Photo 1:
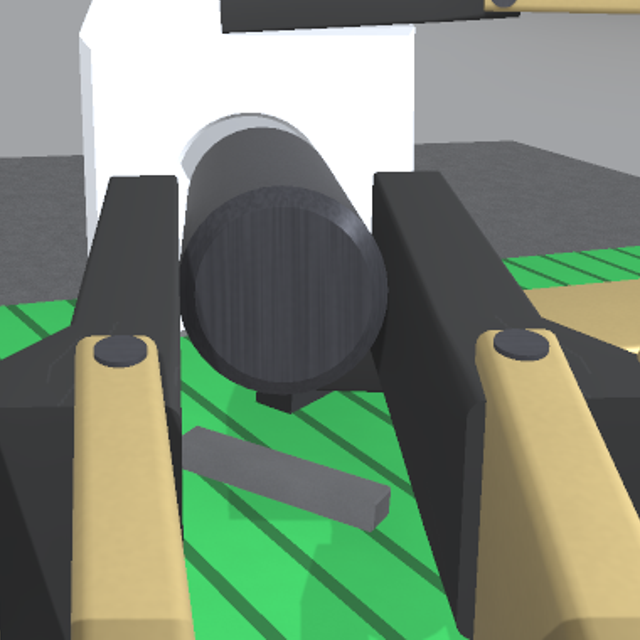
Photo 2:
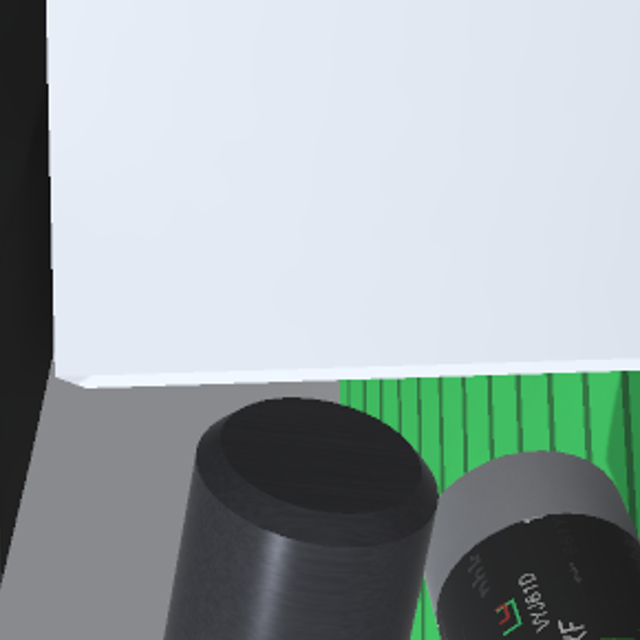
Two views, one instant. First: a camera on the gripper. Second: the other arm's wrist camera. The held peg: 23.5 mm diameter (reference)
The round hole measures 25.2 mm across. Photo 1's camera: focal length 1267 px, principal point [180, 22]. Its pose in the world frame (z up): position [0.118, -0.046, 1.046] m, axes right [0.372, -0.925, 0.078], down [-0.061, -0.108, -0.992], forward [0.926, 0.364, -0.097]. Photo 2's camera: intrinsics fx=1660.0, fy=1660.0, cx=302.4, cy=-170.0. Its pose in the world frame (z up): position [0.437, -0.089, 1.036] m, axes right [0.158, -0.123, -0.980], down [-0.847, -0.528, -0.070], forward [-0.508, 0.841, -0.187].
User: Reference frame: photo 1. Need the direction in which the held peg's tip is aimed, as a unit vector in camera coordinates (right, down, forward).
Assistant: [0.02, -0.03, 1.00]
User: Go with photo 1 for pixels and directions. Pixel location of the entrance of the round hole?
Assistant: [248, 186]
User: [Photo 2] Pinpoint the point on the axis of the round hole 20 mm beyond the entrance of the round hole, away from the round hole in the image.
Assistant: [372, 432]
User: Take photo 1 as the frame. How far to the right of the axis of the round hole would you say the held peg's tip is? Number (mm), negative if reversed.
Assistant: 1.7
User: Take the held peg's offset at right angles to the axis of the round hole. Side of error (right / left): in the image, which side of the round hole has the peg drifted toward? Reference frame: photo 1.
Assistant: Right
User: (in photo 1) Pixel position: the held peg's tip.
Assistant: [261, 199]
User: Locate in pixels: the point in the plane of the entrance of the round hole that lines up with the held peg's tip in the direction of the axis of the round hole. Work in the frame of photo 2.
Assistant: [322, 240]
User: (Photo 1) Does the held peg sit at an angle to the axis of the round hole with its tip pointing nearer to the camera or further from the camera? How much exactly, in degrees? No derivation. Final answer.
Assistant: further, 9.5 degrees
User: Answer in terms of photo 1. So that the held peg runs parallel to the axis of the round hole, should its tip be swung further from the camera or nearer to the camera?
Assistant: nearer
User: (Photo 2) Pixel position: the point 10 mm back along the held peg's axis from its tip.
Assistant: [303, 546]
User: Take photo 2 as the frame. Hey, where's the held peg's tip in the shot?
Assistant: [321, 452]
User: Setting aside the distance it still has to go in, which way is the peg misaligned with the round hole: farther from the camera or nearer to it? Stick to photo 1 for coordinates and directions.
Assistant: Nearer
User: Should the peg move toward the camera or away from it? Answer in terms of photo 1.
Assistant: away
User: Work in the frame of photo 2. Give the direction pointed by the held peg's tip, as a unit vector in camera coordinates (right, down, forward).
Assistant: [0.17, -0.97, -0.17]
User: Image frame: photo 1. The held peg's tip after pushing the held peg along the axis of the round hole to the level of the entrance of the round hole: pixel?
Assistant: [254, 159]
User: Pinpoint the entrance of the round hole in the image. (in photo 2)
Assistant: [374, 235]
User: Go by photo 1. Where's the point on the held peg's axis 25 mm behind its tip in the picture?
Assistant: [268, 230]
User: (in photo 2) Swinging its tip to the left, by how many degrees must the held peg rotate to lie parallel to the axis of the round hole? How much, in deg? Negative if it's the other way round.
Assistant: 9.5
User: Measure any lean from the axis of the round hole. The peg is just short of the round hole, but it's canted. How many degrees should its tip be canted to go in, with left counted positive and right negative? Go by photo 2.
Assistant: +9.5°
